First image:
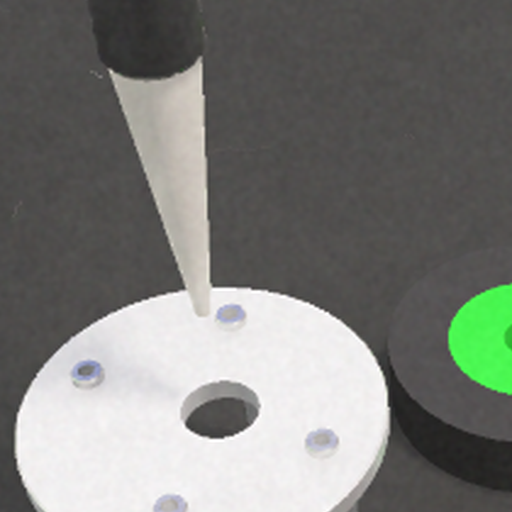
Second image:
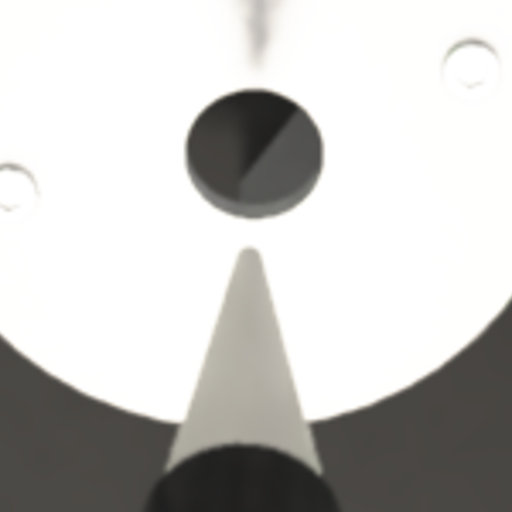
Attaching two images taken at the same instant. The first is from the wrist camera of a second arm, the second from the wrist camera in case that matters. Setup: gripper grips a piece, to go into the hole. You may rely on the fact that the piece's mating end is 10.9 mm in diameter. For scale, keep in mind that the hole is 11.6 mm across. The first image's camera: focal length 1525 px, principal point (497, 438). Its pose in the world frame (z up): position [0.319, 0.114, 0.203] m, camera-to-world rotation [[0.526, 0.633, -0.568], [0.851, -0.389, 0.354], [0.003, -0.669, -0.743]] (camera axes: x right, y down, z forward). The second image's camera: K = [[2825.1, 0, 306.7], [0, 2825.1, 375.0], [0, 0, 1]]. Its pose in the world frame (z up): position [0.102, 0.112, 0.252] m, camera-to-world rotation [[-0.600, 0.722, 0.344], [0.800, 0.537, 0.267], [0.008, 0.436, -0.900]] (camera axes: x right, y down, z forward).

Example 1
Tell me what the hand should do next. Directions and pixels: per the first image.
It's lined up and straight, so guide it straight in.
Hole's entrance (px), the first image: (220, 409)
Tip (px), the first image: (203, 311)
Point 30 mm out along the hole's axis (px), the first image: (190, 252)
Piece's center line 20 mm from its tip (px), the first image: (180, 195)
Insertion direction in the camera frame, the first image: [0.00, 0.67, 0.74]
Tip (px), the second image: (249, 257)
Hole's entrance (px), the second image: (254, 155)
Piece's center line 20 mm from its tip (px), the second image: (246, 375)
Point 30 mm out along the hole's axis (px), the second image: (250, 310)
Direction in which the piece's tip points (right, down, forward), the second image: [-0.01, -0.44, 0.90]
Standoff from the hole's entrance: 19.7 mm
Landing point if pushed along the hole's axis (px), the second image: (251, 160)
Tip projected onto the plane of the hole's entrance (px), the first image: (222, 411)
